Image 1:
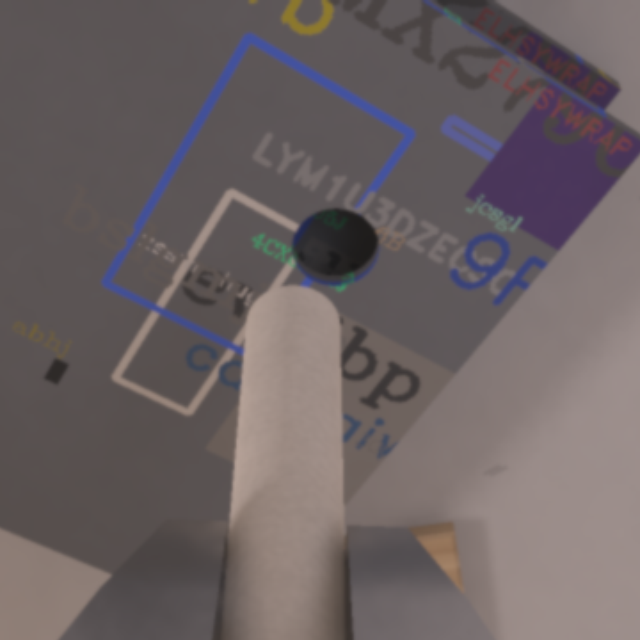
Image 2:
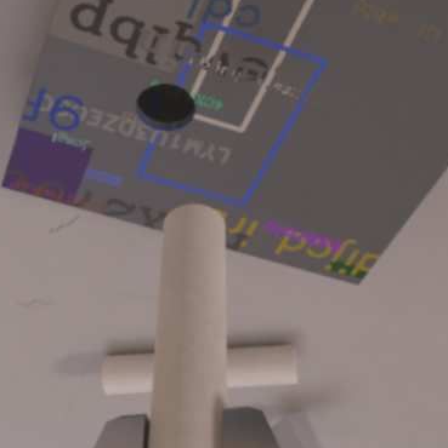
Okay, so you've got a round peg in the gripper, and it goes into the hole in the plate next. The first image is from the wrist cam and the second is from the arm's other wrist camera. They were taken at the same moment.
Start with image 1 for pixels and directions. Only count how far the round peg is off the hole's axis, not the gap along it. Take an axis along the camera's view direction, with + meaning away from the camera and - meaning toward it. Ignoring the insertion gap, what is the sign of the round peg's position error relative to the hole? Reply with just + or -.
-
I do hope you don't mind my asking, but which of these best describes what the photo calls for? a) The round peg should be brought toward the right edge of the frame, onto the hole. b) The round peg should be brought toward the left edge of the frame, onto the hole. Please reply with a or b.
a
